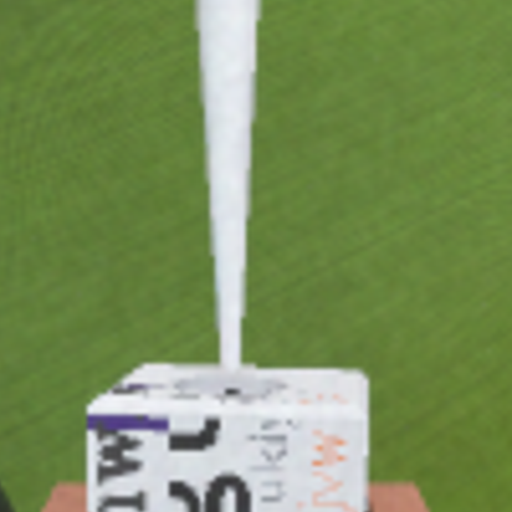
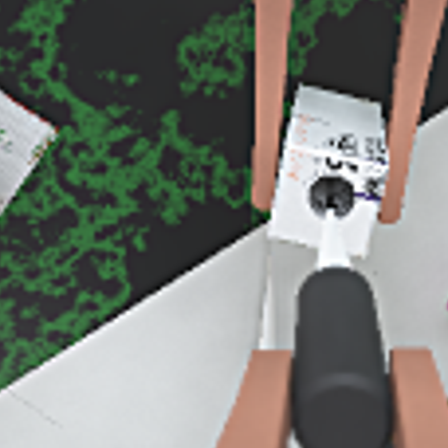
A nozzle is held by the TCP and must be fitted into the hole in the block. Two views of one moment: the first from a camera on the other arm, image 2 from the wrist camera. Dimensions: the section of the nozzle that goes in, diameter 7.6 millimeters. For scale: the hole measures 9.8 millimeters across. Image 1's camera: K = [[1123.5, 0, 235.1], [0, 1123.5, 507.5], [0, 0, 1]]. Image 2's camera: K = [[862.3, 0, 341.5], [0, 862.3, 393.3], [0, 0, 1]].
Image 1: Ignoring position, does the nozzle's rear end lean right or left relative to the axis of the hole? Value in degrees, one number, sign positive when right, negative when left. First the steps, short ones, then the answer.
Leading end at [230, 368]
20 mm back along its center line: [228, 120]
If it were straight, that would be at [233, 121]
The difference has a component of 5.6 px left
At about 12.49 px/mm, that's 5.6 / 12.49 = 0.4 mm
Its rear end leans asin(0.4 / 20) = 1° that way, so its leading end points right
Final answer: -1

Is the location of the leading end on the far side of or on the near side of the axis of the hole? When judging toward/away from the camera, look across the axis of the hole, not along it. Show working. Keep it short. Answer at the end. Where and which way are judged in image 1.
Image 1: leading end at [230, 368], hole at [229, 385]
Image 2: leading end at [329, 212], hole at [331, 197]
Let g be the gap along the axis, d the offset away from image 1's camera, and s the offset to the right in image 1
s ≈ 0.1 mm
In image 1 it looks 1.4 mm out along the axis: 0.99 g + 0.15 d = 1.4
In image 2 it looks 3.0 mm out along the axis: 0.3 g + 0.95 d - 0.07 s = 3.0
Solving: g = 1.0 mm, d = 2.9 mm
Final answer: Far side

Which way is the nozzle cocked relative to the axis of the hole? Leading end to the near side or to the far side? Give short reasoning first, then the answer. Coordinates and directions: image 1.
If it were straight, the nozzle would be seen about 82° from end-on
It's seen about 77° from end-on
Its rear end leans 82 - 77 = 5° to the near side, so its leading end points to the far side
Final answer: Far side
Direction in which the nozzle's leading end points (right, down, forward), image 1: [0.01, 0.94, 0.34]
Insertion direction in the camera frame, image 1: [-0.02, 0.97, 0.26]
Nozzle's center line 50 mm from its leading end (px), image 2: [335, 292]
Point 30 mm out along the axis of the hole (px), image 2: [329, 250]
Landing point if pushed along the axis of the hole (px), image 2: [330, 211]
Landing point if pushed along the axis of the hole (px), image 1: [230, 379]

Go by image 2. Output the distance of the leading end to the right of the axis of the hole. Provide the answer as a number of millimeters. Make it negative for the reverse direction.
-0.3
